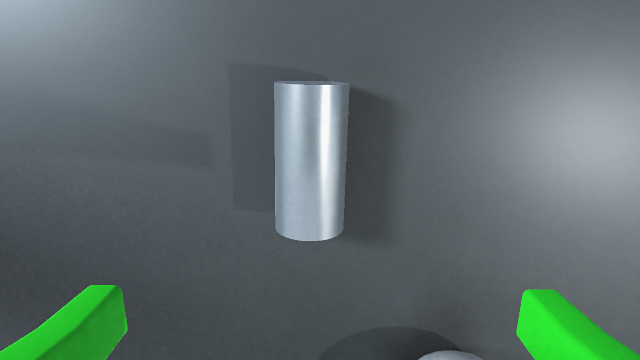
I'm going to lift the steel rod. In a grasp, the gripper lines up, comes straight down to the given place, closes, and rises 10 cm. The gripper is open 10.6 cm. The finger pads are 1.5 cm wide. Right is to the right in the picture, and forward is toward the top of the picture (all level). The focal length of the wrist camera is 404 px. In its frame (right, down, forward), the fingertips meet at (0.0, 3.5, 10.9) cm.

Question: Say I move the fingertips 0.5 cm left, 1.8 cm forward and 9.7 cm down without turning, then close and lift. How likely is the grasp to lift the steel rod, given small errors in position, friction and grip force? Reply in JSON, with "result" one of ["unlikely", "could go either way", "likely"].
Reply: {"result": "could go either way"}

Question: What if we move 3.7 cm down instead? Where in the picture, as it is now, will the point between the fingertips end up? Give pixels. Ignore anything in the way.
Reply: (322, 249)

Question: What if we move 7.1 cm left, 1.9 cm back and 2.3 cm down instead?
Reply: (110, 320)

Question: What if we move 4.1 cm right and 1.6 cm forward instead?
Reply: (480, 259)

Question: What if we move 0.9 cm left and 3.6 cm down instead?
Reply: (296, 251)
